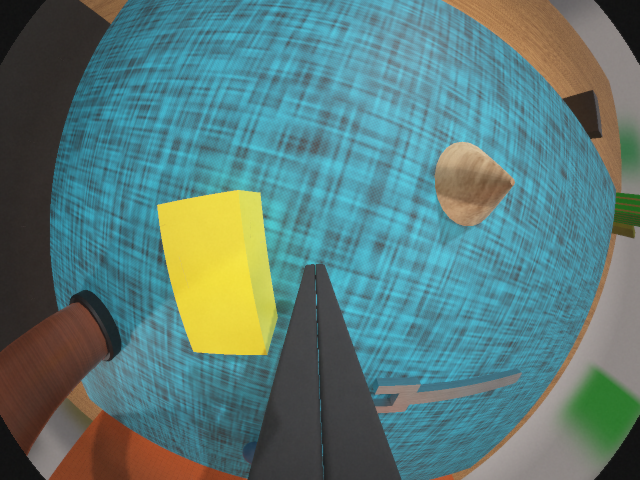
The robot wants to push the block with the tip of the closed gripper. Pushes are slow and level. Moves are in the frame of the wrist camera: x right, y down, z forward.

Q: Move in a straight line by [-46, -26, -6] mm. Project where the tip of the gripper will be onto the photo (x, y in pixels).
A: [231, 222]

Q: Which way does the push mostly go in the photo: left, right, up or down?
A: left

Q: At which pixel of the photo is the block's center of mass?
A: [223, 271]

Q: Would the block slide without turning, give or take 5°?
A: No.
